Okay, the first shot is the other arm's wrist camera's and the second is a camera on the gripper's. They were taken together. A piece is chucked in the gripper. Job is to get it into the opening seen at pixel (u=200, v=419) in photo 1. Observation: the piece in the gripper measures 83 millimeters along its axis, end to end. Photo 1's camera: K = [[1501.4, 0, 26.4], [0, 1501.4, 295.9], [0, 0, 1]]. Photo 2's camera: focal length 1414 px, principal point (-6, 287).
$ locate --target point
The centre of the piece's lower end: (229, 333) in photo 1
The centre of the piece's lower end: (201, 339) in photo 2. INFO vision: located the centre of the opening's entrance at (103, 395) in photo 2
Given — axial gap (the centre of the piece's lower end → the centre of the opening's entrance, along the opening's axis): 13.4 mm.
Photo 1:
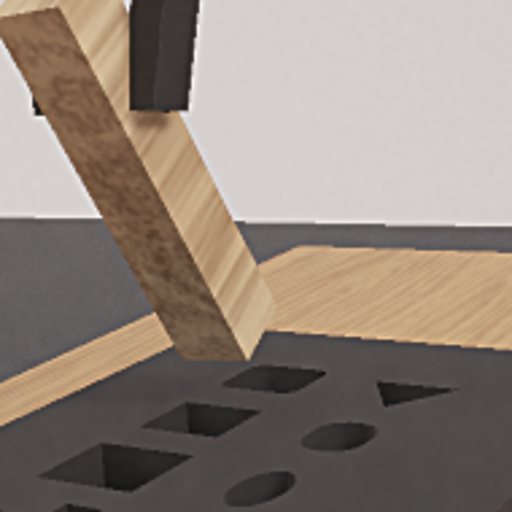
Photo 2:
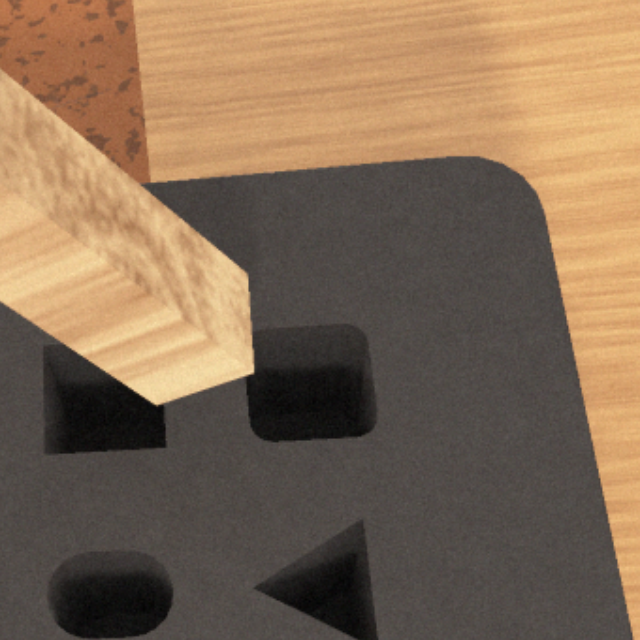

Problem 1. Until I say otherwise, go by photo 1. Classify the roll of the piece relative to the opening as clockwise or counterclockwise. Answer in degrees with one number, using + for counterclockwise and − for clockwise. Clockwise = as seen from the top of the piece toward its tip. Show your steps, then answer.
Across its tip, its midline runs from (197, 333) to (262, 333)
Matched to the opening, that would run from (197, 333) to (262, 333)
So it's rolled about 0°
So: 0
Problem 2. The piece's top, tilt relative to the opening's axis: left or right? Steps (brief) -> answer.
Tip at (229, 333)
50 mm back along its center line: (125, 138)
If it were straight, that would be at (212, 83)
The difference has a component of 89.1 px left
At about 5.32 px/mm, that's 89.1 / 5.32 = 16.7 mm
Its top leans asin(16.7 / 50) = 20° that way, so its tip points right
So: left
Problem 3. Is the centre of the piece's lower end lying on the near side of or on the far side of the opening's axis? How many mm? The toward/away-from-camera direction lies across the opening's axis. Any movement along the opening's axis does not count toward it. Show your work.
Photo 1: tip at (229, 333), opening at (200, 419)
Photo 2: tip at (201, 339), opening at (103, 395)
Let g be the gap along the axis, d the offset away from photo 1's camera, and s the offset to the right in photo 1
s ≈ 6.8 mm
In photo 1 it looks 16.8 mm out along the axis: 0.95 g + 0.3 d = 16.8
In photo 2 it looks 15.0 mm across the axis (right is positive): 0.94 d + 0.34 s = 15.0
Solving: g = 13.4 mm, d = 13.5 mm
So: far side, 13.5 mm
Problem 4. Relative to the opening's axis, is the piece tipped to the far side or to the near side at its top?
near side
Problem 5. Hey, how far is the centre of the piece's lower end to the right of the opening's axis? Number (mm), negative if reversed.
6.8
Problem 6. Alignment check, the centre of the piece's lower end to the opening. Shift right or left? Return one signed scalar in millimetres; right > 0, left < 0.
-6.8
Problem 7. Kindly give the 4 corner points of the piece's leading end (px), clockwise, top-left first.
(212, 307), (276, 306), (247, 360), (182, 359)
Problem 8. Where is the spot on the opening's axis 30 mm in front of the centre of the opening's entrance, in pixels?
(189, 268)
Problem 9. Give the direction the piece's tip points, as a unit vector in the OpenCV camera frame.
[0.45, 0.73, 0.52]
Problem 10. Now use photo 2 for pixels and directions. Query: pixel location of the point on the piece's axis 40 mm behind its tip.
(15, 200)
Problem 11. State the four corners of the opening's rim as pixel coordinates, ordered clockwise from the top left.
(42, 345), (160, 336), (166, 447), (44, 454)
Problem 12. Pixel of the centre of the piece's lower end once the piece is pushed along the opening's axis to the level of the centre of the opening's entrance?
(206, 380)
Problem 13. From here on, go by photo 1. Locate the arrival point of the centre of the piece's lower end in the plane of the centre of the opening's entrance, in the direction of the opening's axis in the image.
(233, 397)
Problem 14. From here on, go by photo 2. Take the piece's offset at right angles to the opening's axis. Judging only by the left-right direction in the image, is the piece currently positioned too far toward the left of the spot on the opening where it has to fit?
No
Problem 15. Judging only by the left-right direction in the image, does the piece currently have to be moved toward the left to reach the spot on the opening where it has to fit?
Yes
